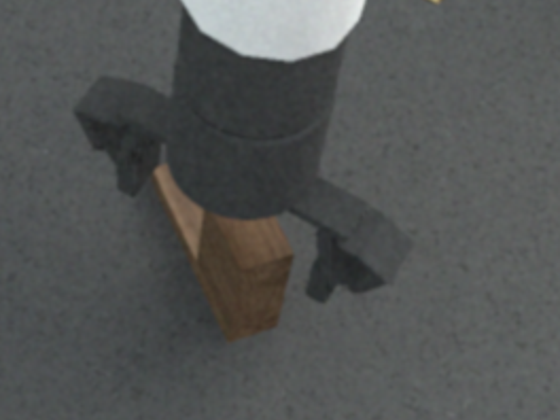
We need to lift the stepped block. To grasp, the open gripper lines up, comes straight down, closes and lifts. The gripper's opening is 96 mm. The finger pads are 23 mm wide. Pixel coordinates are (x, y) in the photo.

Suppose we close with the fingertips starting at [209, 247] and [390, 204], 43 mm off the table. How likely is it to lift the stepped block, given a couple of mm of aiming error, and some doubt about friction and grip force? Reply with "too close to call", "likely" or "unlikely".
too close to call
